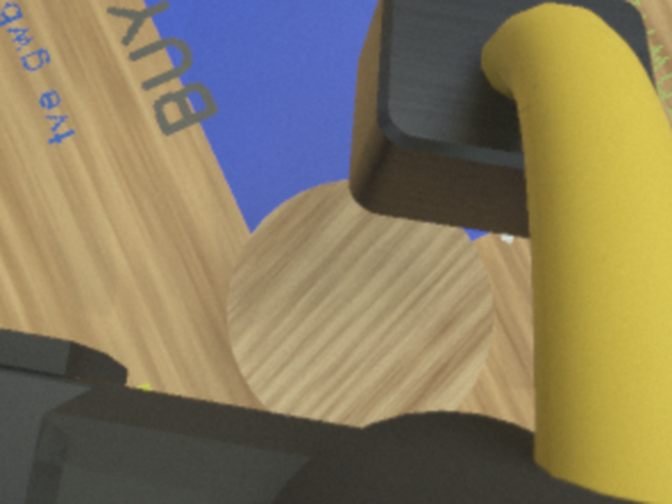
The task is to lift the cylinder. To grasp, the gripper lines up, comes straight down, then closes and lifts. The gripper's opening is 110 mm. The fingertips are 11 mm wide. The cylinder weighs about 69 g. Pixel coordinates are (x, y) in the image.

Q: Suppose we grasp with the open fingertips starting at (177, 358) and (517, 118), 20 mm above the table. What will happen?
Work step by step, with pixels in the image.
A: Way in: clear.
The fingers overlap it by 16 mm from their tips.
Width at the pads: 60 mm
Once gripped, the pads press on it about 15° from head-on.
Weight: about 69 g
Center of mass: (349, 310), 16 mm horizontally from the middle of where it's gripped
The pads can hold that.
Answer: It's held firmly, and lifts cleanly.
